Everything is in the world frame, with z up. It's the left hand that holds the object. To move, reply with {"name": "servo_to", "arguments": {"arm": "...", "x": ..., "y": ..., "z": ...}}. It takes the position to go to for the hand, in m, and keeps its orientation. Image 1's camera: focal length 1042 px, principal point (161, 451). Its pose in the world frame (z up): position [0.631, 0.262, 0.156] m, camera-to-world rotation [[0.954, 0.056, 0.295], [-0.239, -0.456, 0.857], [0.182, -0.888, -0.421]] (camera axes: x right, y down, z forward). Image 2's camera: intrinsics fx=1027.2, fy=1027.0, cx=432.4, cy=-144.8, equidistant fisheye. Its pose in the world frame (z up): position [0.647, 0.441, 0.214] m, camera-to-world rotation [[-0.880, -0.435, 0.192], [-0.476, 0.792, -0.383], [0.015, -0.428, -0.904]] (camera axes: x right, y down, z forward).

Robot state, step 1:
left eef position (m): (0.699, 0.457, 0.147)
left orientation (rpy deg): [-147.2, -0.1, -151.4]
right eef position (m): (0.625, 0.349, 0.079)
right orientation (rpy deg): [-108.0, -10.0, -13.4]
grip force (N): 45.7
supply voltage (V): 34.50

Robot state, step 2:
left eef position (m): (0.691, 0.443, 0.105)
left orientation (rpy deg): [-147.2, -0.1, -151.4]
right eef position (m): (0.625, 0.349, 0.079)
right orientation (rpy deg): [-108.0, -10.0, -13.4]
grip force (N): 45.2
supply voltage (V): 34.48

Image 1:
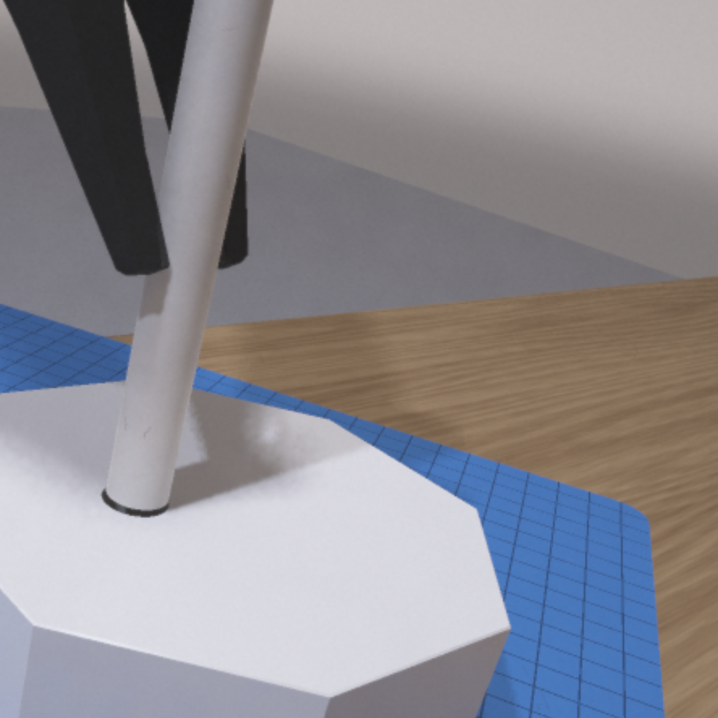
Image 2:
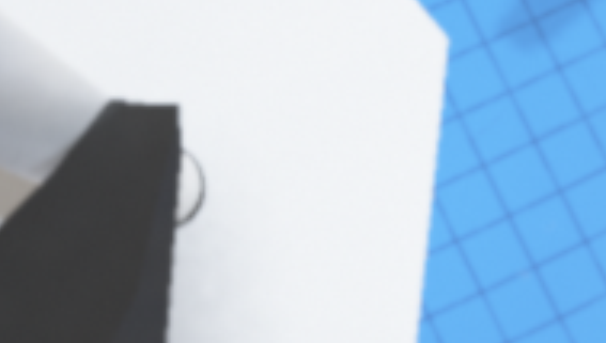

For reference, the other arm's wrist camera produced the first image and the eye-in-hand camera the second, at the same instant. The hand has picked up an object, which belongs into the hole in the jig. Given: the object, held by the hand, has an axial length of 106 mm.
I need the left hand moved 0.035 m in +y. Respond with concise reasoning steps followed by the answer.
Now at (0.691, 0.443, 0.105)
Move by (0.000, 0.035, 0.000)
x: 0.691 + 0.000 = 0.691
y: 0.443 + 0.035 = 0.478
z: 0.105 + 0.000 = 0.105
Answer: {"name": "servo_to", "arguments": {"arm": "left", "x": 0.691, "y": 0.478, "z": 0.105}}
